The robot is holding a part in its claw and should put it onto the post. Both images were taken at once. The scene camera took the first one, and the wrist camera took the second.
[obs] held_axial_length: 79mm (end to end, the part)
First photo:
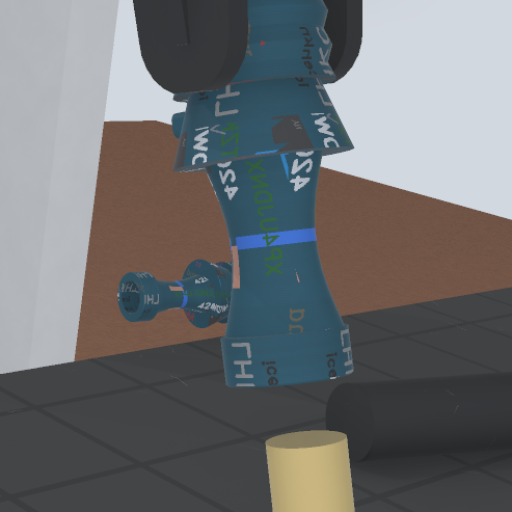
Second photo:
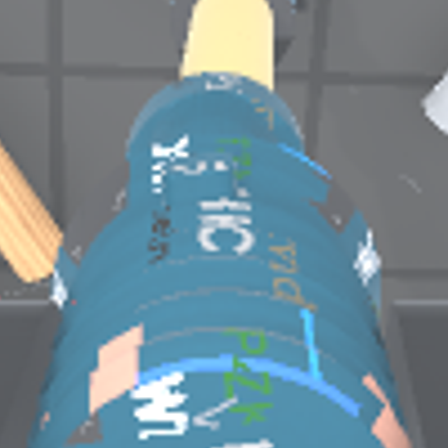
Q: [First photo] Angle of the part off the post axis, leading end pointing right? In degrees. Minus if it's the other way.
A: 1
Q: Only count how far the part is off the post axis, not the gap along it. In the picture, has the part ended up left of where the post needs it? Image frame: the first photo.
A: Yes
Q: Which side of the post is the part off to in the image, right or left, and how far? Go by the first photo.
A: Left, 1.7 mm
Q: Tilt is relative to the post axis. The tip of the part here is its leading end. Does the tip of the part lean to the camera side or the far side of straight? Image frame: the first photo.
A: It leans to the camera side, by 4°.
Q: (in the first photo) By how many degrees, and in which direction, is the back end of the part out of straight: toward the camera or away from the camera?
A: 4°, away from the camera
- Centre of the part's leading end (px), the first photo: [289, 378]
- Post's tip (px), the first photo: [305, 439]
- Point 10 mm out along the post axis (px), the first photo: [299, 383]
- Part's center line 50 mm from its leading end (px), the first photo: [255, 98]
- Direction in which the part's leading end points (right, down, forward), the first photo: [0.12, 0.99, -0.04]
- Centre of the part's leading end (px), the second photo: [215, 156]
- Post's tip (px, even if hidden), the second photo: [221, 138]
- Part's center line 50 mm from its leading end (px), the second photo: [218, 347]
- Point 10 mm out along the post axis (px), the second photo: [219, 167]
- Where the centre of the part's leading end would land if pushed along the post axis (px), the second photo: [218, 125]
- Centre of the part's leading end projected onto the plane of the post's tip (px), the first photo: [296, 439]
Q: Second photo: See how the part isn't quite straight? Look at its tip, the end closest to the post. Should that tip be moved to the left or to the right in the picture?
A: Right
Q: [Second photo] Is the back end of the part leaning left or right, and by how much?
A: Right, 2°
